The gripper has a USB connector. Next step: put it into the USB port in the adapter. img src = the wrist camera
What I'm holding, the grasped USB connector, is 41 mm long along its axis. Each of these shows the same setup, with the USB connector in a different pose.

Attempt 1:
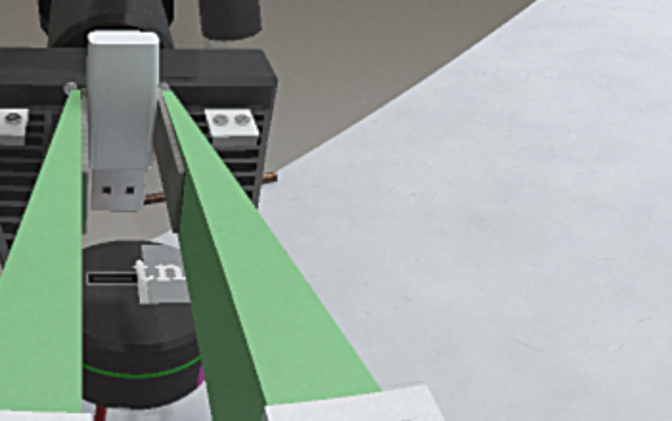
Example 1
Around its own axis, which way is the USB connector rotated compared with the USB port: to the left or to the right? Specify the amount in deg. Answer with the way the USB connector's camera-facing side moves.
0°
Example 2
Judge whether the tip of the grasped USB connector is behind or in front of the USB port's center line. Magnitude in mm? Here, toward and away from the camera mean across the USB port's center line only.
0.0 mm
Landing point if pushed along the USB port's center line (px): [113, 278]

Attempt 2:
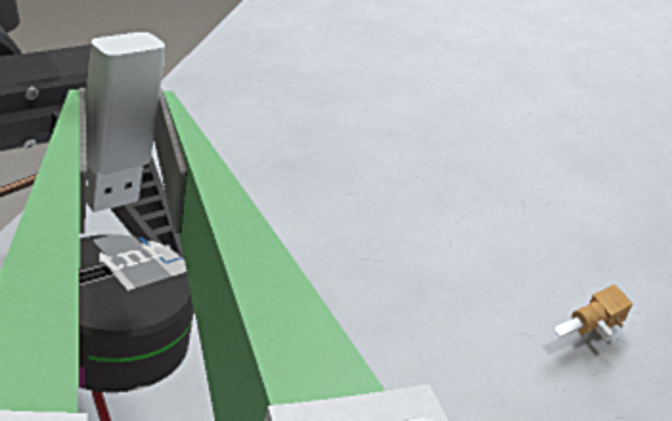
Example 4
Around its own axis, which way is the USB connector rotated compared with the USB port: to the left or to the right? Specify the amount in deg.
1° right
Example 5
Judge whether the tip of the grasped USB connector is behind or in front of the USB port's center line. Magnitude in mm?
6.2 mm in front
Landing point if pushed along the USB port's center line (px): [107, 290]

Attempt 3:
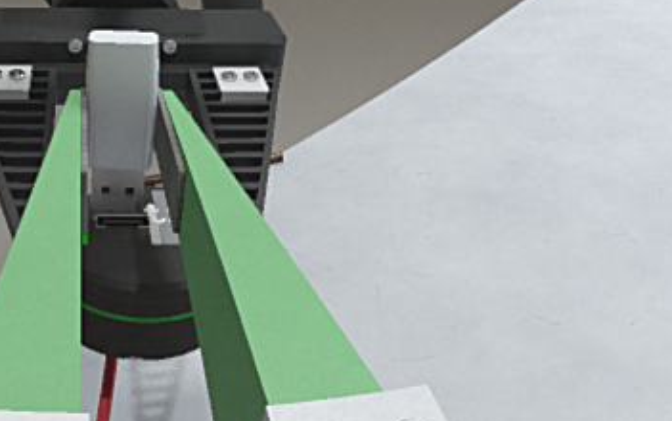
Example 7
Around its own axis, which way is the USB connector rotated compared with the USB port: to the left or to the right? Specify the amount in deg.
6° left
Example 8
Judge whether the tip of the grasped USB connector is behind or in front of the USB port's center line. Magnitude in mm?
0.4 mm in front
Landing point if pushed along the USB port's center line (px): [116, 221]

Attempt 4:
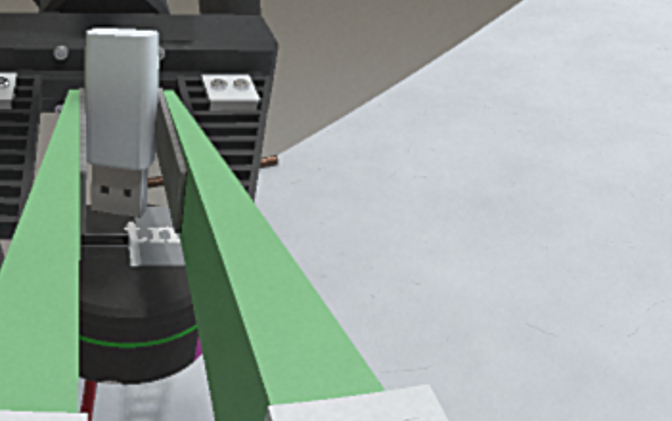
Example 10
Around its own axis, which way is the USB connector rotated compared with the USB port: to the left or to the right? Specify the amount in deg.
22° left
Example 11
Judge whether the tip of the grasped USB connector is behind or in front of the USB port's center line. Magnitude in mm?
3.3 mm behind
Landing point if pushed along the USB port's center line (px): [117, 232]

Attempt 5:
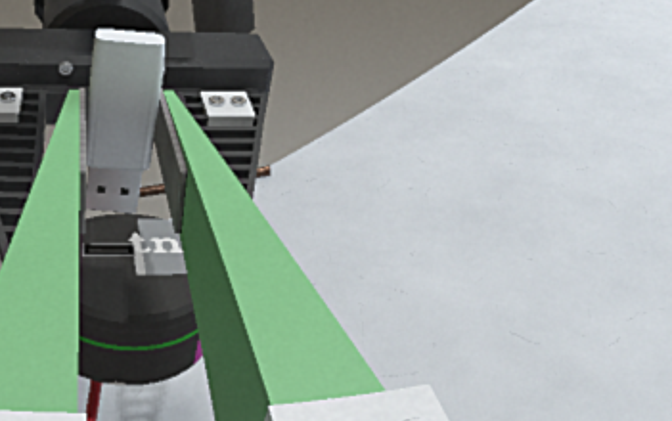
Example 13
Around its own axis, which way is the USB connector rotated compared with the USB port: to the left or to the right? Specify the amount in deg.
3° left
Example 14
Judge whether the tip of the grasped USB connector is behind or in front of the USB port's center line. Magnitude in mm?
1.6 mm in front
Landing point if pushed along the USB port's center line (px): [107, 254]

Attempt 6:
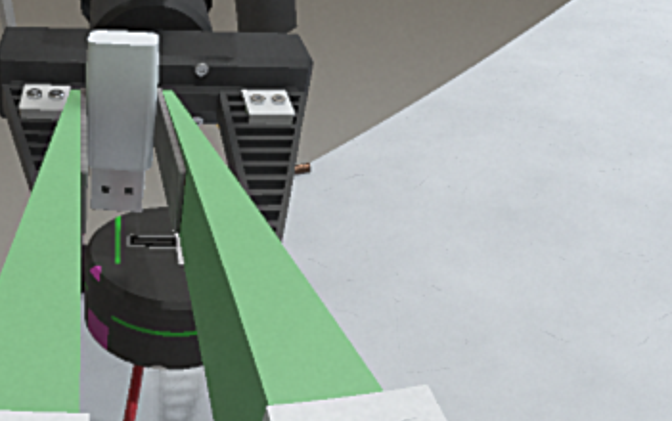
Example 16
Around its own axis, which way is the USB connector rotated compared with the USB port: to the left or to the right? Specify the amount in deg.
5° left
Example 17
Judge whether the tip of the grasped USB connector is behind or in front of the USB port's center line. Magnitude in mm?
9.7 mm in front
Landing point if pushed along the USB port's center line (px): [113, 261]
